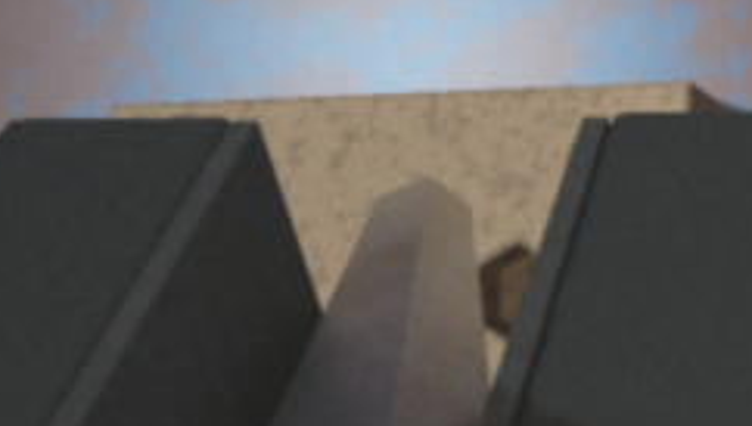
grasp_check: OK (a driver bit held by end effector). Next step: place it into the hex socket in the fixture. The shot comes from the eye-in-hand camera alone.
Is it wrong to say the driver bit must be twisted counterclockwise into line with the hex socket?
No
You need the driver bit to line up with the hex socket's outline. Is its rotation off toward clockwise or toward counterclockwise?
It's off toward clockwise.
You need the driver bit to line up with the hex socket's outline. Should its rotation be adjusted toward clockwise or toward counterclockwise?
It should be adjusted toward counterclockwise.
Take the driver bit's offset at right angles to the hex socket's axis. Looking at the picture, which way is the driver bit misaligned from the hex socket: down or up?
Up
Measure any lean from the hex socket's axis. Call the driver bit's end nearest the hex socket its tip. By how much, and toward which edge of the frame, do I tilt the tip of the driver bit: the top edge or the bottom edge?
7° toward the bottom edge
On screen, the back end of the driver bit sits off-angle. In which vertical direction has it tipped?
Down
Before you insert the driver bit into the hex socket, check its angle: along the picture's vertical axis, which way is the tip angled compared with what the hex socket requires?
Up
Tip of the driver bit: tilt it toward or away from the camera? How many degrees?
Toward, 19°
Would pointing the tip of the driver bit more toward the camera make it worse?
No
